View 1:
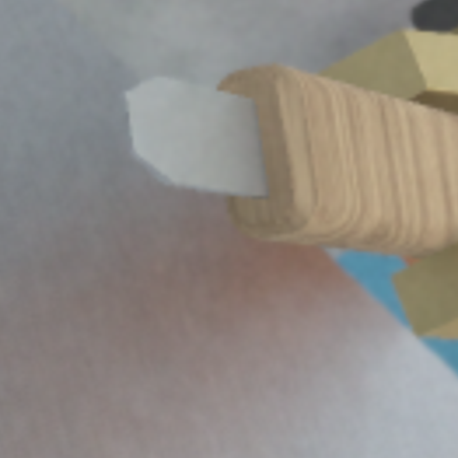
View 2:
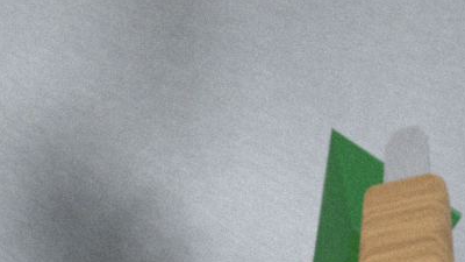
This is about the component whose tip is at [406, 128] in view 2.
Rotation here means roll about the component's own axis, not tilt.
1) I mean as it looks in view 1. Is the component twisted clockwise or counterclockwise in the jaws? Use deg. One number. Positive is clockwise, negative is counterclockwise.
15
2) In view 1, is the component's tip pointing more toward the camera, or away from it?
toward
